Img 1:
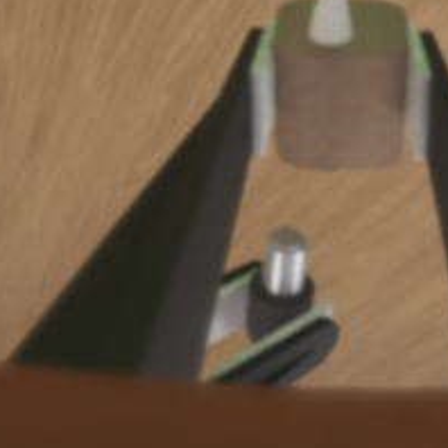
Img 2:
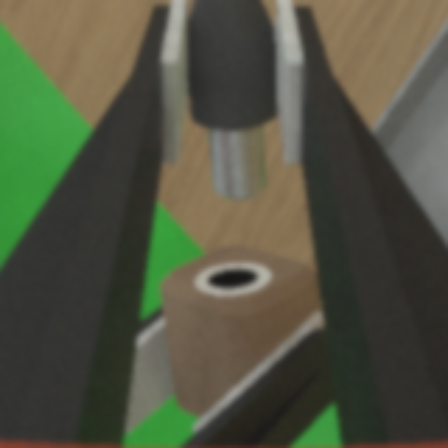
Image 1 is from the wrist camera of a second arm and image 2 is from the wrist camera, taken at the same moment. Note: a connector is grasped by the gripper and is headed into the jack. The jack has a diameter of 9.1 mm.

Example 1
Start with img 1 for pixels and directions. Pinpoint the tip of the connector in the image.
(287, 235)

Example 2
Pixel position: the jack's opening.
(329, 151)

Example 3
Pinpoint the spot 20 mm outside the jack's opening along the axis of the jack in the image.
(328, 227)

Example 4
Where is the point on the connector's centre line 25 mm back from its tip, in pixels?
(278, 321)

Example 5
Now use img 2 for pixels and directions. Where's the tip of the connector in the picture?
(240, 192)

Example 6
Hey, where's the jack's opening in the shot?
(232, 278)

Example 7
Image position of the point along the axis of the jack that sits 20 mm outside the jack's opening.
(221, 171)

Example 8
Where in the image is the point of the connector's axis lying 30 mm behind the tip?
(228, 15)

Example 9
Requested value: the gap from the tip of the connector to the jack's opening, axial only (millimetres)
19.1 mm

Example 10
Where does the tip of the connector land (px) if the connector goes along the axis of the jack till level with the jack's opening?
(251, 298)

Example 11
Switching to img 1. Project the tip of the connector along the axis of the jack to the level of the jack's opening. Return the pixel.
(286, 162)

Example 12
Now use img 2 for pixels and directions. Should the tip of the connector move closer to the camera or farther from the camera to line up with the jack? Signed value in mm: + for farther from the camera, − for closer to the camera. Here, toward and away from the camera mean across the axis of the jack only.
+8.7

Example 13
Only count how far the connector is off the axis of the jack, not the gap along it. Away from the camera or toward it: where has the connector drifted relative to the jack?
Toward it

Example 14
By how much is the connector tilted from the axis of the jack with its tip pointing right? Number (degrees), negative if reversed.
-1

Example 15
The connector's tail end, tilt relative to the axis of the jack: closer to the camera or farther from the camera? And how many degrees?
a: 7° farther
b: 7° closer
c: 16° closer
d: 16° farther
b

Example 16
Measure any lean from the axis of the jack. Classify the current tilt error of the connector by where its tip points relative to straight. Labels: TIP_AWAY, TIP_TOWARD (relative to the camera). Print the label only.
TIP_AWAY

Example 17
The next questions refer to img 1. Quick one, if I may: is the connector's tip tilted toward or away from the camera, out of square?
Away

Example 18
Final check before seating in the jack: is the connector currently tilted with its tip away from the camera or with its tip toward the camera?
It is tilted with its tip 3° away from the camera.

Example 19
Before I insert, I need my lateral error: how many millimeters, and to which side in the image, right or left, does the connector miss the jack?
8.4 mm, left
